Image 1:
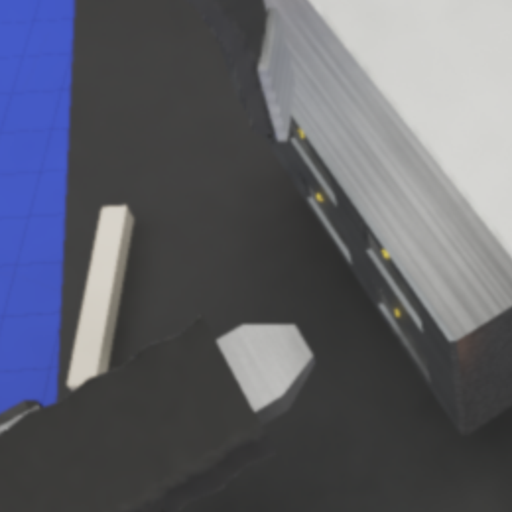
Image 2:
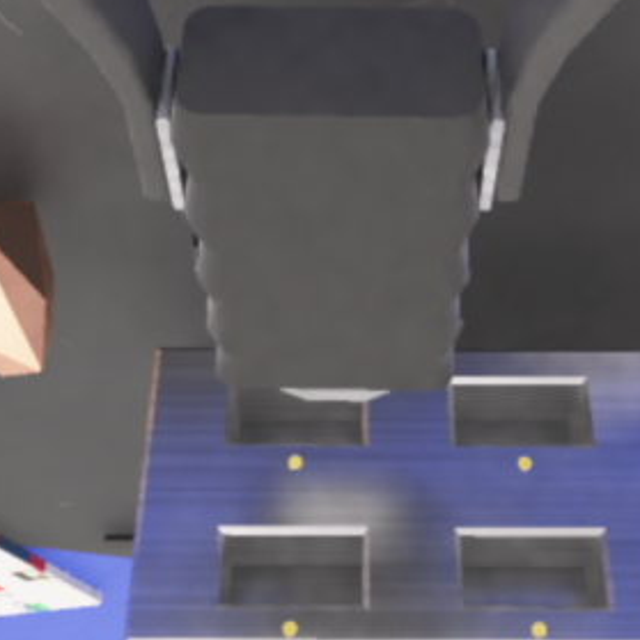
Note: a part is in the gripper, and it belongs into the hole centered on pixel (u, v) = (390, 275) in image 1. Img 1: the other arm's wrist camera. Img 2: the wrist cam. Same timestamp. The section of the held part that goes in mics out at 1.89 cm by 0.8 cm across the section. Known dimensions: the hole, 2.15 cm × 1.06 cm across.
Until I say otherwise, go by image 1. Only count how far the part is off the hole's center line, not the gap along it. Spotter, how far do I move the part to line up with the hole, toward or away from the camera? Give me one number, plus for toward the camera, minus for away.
+20.7 mm
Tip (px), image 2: (336, 389)
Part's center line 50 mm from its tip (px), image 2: (332, 196)
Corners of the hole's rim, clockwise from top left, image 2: (223, 532), (363, 532), (363, 603), (218, 603)
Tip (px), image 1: (305, 343)
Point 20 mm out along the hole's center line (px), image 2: (286, 521)
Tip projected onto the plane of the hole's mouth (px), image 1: (384, 296)
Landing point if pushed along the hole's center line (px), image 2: (337, 443)
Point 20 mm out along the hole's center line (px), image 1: (304, 326)
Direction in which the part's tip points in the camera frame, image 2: [0.00, 0.60, 0.80]
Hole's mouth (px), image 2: (292, 567)
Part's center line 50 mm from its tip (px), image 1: (84, 473)

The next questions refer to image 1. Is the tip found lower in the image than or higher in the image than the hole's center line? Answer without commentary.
Lower

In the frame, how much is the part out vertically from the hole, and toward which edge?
3.2 mm, toward the bottom edge

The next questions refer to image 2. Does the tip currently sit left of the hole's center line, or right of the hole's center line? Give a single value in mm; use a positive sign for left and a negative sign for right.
-8.2

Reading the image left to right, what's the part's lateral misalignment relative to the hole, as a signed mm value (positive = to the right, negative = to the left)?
+8.2 mm
